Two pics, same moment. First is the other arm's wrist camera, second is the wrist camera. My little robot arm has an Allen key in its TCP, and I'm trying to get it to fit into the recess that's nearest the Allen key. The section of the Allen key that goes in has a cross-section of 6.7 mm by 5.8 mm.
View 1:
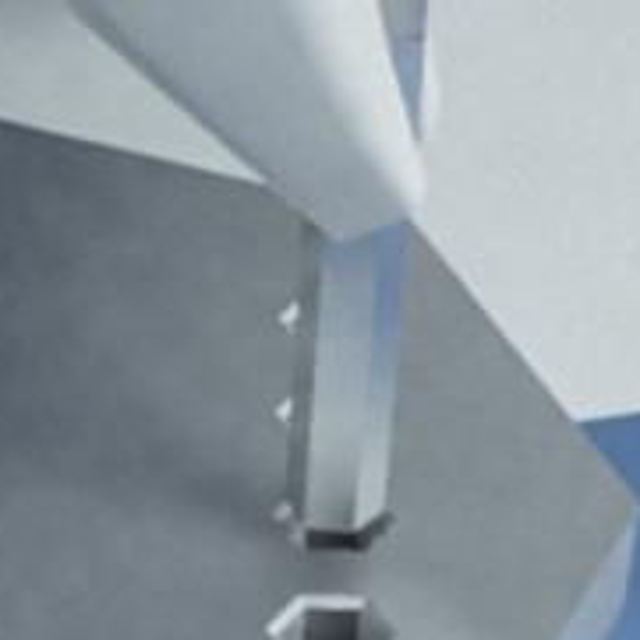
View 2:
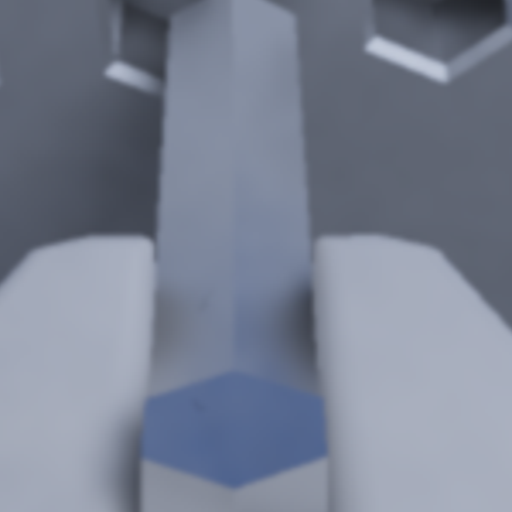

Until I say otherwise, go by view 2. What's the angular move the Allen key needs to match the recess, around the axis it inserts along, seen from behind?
5.7 degrees counterclockwise
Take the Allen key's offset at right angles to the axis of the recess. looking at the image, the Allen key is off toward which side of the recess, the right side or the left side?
the right side
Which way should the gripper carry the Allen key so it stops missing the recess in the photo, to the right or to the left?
It should carry it to the left.
